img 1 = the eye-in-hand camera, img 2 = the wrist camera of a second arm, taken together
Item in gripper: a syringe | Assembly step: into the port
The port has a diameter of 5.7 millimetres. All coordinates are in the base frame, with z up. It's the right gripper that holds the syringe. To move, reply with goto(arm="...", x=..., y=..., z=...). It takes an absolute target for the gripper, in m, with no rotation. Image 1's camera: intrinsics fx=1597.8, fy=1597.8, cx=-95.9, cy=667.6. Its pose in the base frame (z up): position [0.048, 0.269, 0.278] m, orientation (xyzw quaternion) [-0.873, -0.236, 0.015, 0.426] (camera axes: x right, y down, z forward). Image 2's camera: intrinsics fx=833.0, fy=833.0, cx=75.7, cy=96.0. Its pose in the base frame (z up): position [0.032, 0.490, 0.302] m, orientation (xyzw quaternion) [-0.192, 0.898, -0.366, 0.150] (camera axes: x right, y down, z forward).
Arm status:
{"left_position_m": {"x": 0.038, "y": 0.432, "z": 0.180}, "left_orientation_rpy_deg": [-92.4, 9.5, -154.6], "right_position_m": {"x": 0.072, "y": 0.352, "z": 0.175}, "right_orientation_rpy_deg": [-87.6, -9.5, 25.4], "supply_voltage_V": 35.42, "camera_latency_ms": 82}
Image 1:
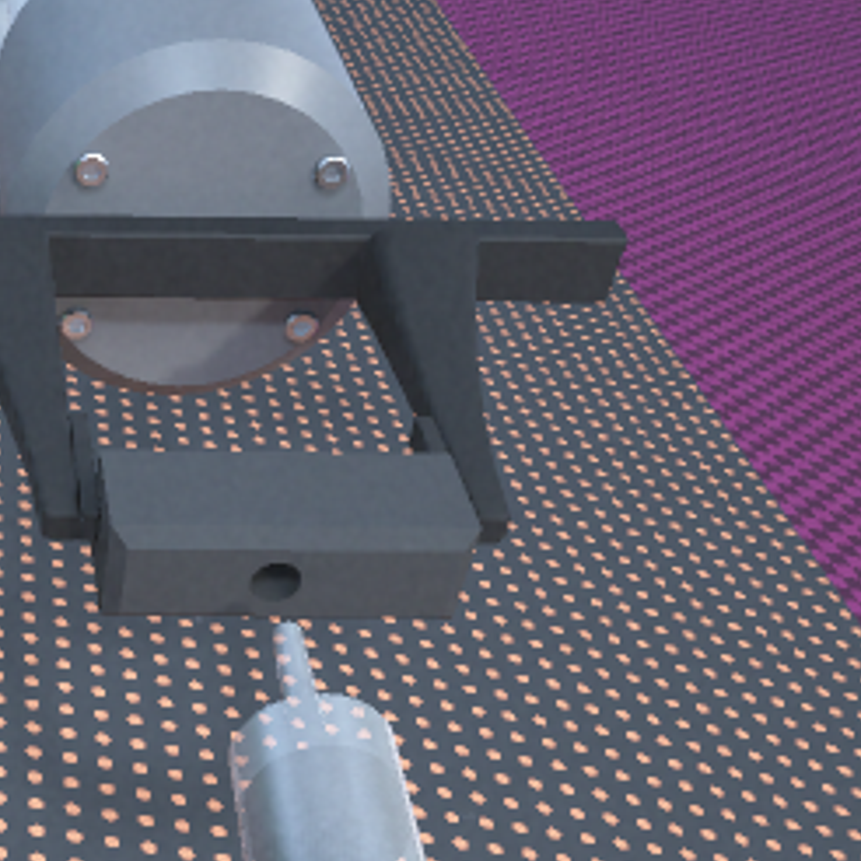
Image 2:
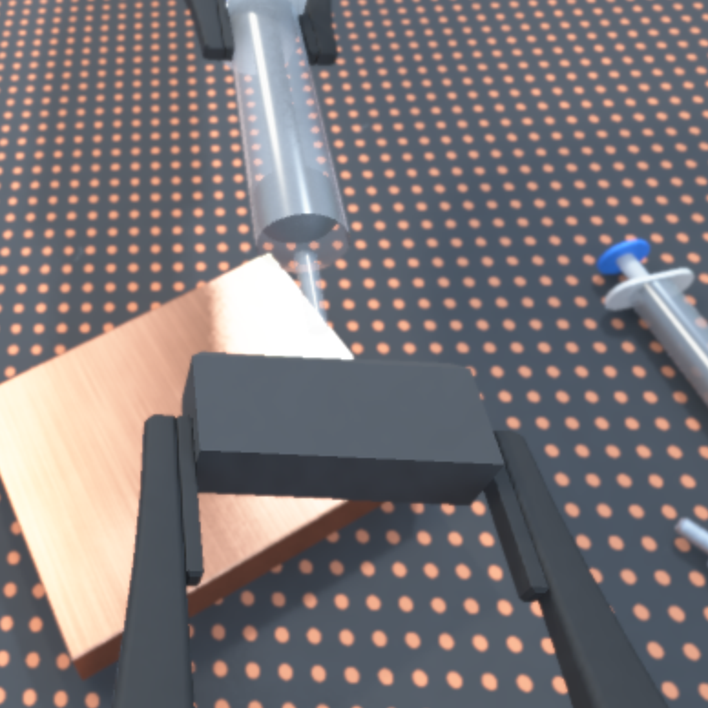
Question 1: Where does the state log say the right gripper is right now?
{"x": 0.072, "y": 0.352, "z": 0.175}

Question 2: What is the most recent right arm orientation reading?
[-87.6, -9.5, 25.4]

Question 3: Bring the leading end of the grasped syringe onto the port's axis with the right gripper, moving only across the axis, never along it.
goto(arm="right", x=0.072, y=0.352, z=0.175)
